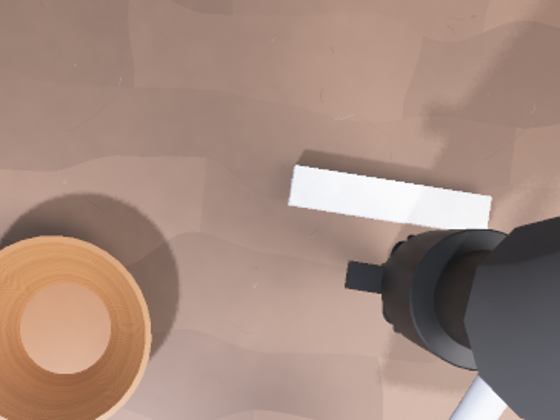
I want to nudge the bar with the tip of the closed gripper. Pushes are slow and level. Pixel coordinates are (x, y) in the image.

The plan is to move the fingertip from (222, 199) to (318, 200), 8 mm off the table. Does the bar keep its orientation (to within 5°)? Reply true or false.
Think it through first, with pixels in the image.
In the image, it goes mostly right.
The center of mass is at (387, 200).
The push's line passes through the center of mass.
Pushing right, through the center of mass, slides it with almost no turn.
Answer: true
